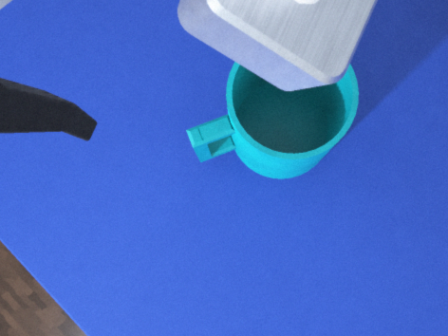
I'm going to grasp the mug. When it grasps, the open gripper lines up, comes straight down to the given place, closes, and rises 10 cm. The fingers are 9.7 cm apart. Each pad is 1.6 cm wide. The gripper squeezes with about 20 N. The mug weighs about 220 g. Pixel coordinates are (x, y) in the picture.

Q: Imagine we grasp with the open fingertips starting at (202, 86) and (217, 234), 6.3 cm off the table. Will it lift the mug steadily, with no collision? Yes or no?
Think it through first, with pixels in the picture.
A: Way in: clear.
The fingers overlap it by 1.6 cm from their tips.
Width at the pads: 1.8 cm
Once gripped, the pads press on it head-on.
Weight: about 220 g
Center of mass: (276, 119), 5.1 cm horizontally from the middle of where it's gripped
The pads can hold that.
Answer: Yes
